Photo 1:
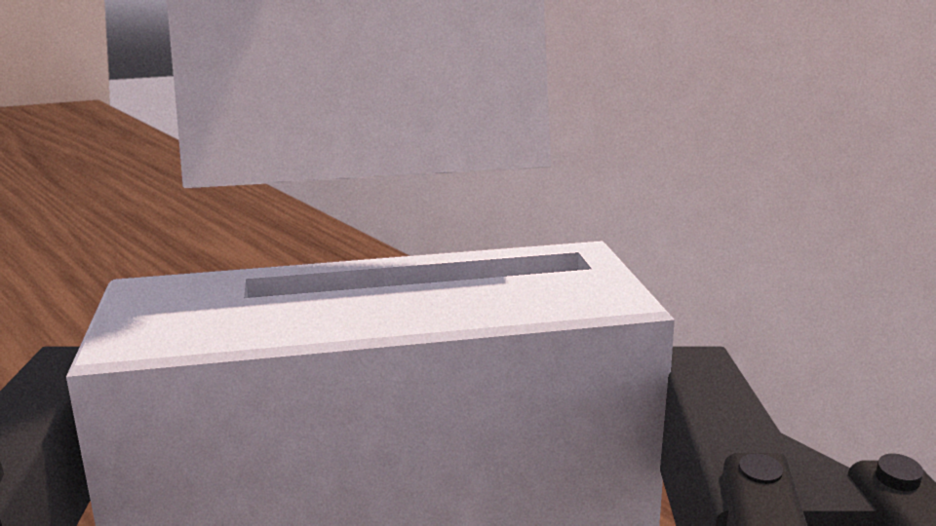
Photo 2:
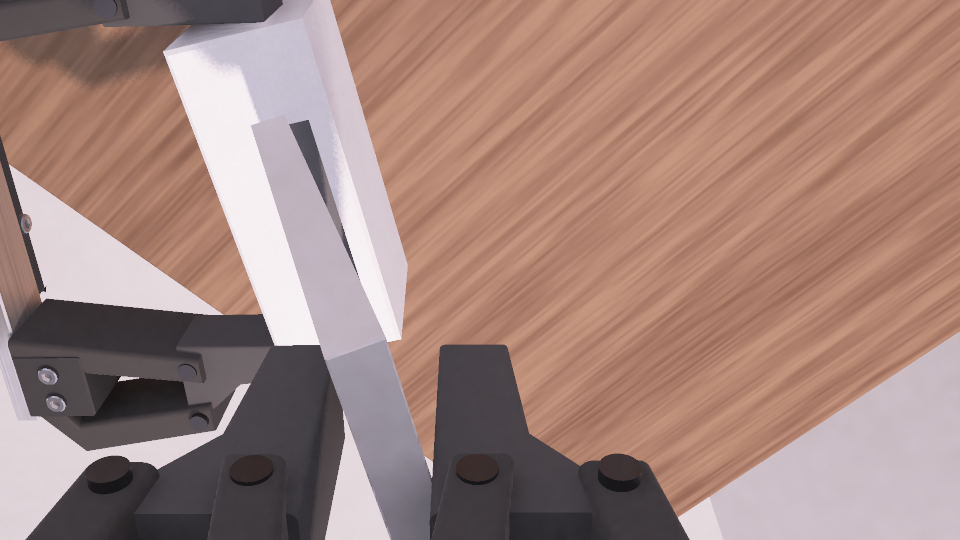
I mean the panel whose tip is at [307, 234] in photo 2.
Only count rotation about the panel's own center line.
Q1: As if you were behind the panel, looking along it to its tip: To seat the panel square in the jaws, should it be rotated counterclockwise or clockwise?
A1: Clockwise
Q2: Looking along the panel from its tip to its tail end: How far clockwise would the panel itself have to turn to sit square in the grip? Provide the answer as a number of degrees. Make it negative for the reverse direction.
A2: -14
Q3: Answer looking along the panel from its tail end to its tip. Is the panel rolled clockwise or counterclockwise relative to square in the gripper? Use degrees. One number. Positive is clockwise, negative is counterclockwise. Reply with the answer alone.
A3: -14
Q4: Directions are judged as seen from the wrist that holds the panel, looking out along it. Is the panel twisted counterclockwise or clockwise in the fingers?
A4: Counterclockwise
